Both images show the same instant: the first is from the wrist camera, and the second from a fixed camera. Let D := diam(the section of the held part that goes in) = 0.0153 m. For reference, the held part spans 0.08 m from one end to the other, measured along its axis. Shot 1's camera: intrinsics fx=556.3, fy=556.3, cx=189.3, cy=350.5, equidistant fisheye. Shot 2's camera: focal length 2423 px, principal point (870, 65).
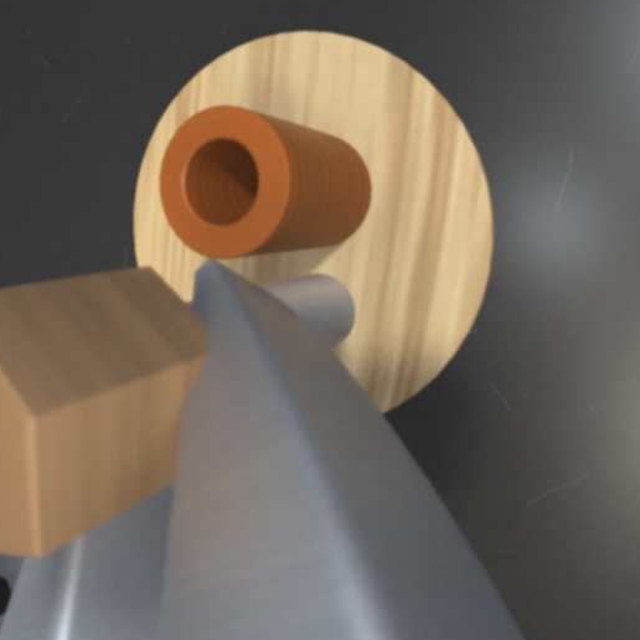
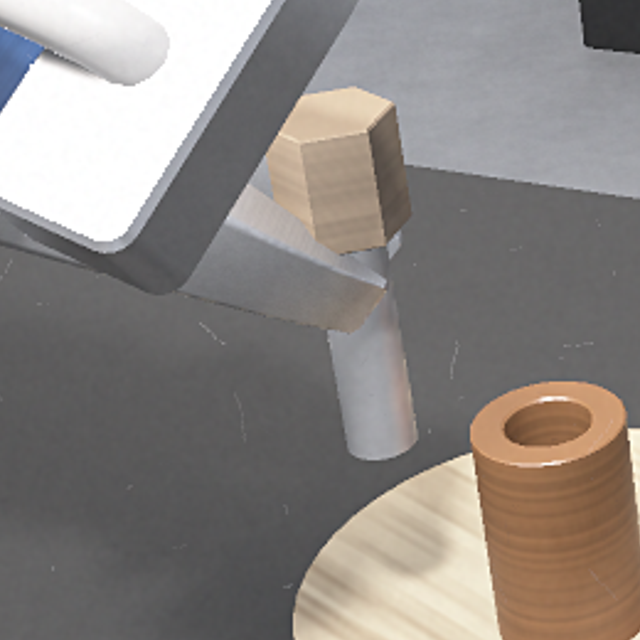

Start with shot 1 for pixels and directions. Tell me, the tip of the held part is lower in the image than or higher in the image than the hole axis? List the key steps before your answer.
Tip at (320, 311), hole at (218, 181)
Gap along the axis ≈ 0.2 mm
Pushed straight in, it lands at (320, 311)
Its miss has a component of 138.6 px down in the image
Scale that way ≈ 4.75 px/mm
Offset = 138.6 / 4.75 = 29.2 mm
Answer: lower

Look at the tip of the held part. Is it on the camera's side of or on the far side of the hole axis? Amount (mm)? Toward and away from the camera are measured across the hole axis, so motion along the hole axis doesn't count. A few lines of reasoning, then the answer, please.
Shot 1: tip at (320, 311), hole at (218, 181)
Shot 2: tip at (382, 440), hole at (547, 421)
Let g be the gap along the axis, d the offset away from shot 1's camera, and s the offset downward in shot 1
s ≈ 29.2 mm
In shot 1 it looks -22.3 mm out along the axis: 0.57 g + 0.81 d - 0.17 s = -22.3
In shot 2 it looks 1.3 mm out along the axis: 0.86 g + 0.4 d + 0.33 s = 1.3
Solving: g = 0.4 mm, d = -21.7 mm
Answer: 21.7 mm to the camera's side
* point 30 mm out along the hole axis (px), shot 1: (122, 177)
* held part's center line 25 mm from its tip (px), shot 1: (257, 333)
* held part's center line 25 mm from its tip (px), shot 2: (366, 342)
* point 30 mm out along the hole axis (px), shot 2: (532, 303)
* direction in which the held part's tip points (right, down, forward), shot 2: [0.06, 0.91, 0.40]
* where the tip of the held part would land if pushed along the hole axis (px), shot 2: (382, 441)

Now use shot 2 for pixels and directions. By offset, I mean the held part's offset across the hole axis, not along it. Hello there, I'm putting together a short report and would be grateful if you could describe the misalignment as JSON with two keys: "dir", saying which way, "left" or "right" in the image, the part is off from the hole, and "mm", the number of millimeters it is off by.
{"dir": "left", "mm": 36.1}

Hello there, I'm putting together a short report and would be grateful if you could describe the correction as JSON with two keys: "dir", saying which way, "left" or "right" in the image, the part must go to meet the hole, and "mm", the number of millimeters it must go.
{"dir": "right", "mm": 36.1}
